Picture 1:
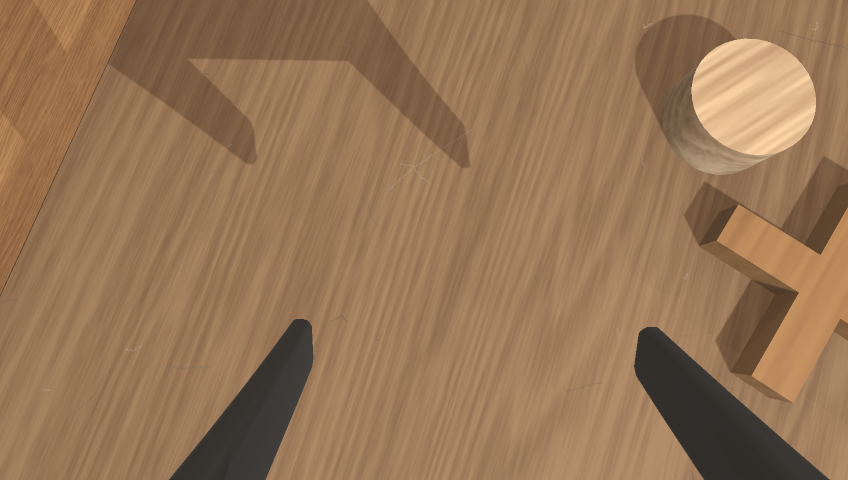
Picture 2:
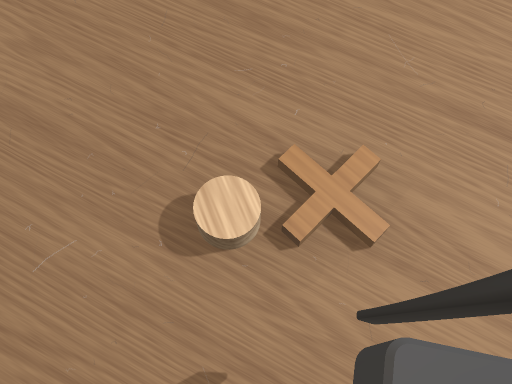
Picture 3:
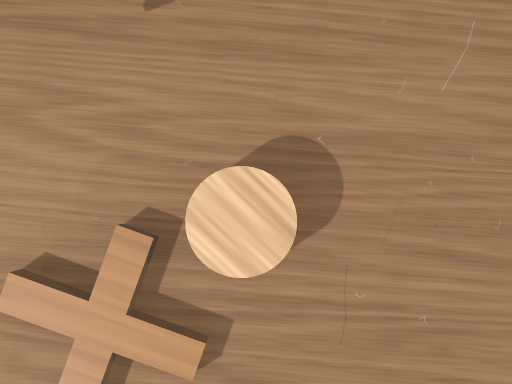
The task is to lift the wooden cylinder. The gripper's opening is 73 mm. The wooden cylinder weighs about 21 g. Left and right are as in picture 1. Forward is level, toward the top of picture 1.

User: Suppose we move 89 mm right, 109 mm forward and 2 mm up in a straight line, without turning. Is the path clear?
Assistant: Yes.
